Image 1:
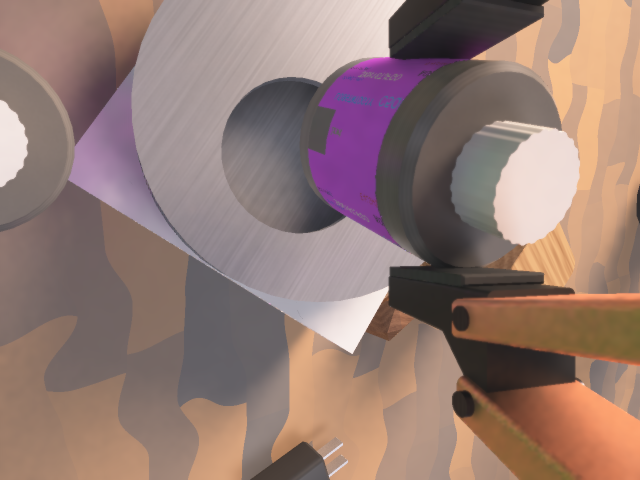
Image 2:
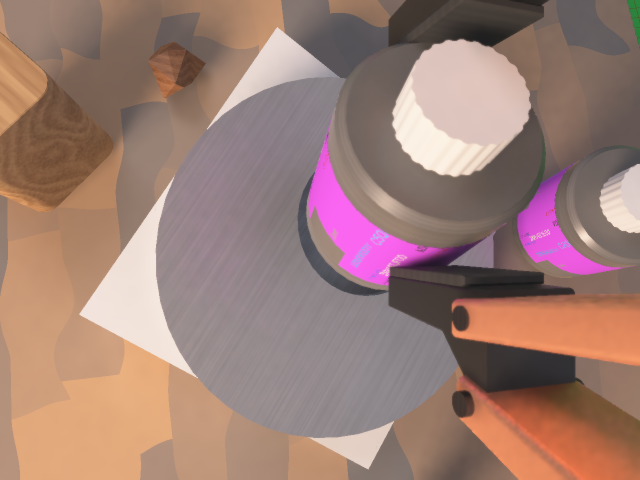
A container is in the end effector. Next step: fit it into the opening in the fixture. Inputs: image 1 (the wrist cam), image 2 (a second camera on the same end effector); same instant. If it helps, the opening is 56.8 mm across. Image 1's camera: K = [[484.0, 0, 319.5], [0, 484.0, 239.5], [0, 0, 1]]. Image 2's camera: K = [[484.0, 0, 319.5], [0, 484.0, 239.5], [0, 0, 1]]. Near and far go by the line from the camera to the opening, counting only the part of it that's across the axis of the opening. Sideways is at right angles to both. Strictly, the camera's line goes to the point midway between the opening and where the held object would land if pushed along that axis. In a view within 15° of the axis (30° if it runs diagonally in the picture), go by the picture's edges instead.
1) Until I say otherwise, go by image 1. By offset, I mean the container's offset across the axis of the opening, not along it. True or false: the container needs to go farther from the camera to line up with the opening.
False

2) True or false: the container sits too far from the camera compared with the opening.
True

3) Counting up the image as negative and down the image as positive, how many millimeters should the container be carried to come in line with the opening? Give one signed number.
-5.4 mm

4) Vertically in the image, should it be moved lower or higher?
Higher

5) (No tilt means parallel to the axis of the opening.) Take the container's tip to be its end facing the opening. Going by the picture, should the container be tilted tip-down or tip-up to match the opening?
tip-down

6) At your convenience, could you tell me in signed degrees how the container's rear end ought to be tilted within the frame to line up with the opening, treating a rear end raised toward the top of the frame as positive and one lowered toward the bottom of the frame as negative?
+21°

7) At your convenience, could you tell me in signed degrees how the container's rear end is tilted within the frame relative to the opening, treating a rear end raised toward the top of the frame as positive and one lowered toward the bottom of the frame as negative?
-21°
